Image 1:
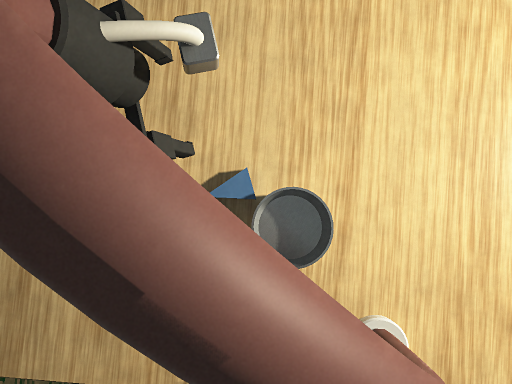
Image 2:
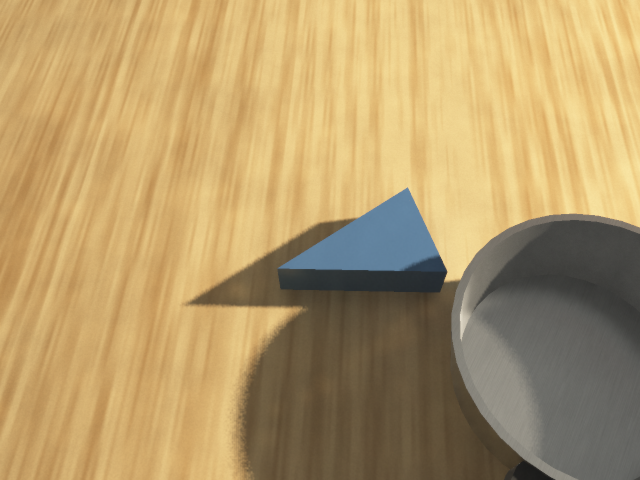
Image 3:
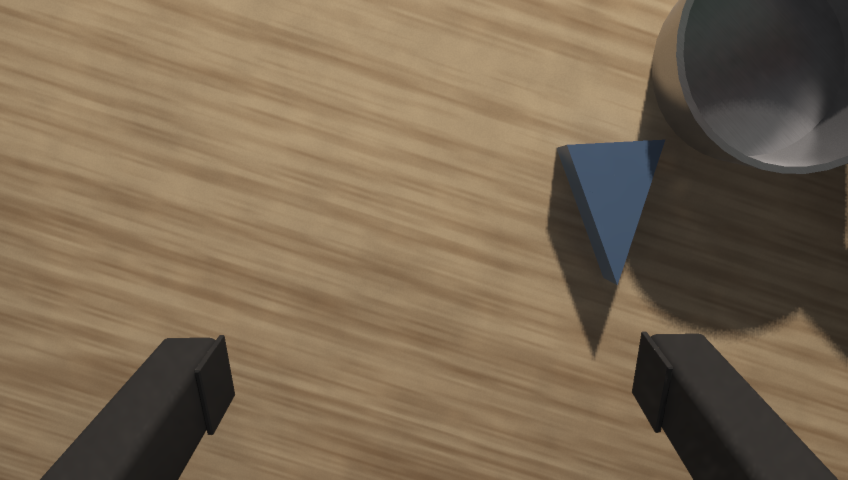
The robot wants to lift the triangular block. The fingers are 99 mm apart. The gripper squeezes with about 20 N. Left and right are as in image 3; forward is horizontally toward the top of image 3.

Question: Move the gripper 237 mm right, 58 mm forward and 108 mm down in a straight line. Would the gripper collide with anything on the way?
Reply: No.
